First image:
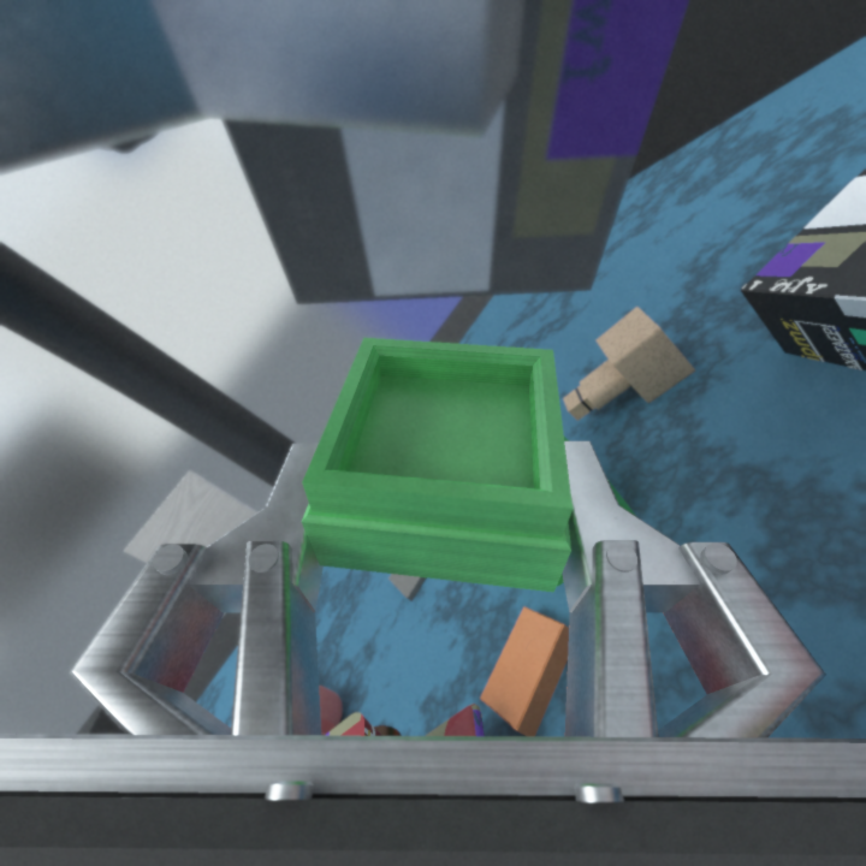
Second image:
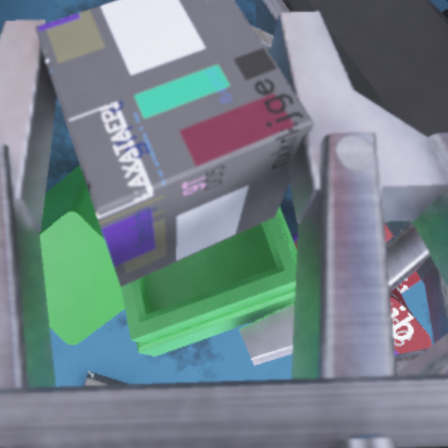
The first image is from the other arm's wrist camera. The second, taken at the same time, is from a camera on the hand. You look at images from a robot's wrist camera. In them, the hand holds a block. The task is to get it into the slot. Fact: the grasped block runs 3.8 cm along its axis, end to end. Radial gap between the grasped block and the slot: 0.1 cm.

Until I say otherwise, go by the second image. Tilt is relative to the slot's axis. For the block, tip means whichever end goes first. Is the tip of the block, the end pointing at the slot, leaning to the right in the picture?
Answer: No
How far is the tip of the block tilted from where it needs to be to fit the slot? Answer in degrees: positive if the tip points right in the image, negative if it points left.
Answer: -15°
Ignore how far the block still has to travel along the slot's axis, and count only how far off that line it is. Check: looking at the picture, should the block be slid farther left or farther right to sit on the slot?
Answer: Farther left
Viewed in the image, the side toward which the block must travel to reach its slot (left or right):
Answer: Left
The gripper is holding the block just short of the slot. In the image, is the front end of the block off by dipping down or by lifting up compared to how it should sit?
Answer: down
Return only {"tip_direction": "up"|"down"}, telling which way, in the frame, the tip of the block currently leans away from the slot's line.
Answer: {"tip_direction": "down"}
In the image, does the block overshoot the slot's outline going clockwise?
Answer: No.
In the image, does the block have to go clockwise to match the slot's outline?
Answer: Yes.
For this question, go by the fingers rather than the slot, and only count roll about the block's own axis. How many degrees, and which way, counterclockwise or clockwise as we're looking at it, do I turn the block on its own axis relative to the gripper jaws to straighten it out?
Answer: 21 degrees clockwise
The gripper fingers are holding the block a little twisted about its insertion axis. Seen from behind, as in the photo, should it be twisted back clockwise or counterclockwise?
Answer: Clockwise
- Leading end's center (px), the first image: (438, 212)
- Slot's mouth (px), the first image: (447, 405)
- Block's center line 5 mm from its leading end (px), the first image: (437, 170)
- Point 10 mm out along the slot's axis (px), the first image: (448, 360)
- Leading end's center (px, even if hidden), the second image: (167, 175)
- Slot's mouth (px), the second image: (189, 219)
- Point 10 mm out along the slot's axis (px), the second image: (179, 208)
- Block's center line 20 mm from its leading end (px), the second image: (166, 128)
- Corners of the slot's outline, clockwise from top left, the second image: (115, 180), (229, 138), (276, 265), (143, 313)
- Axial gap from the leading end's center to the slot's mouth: 34.1 mm
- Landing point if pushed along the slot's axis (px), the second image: (204, 220)
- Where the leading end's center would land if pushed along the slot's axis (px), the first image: (437, 418)
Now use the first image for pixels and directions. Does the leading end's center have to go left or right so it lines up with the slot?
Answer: Right
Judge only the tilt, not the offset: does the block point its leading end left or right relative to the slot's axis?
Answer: Right
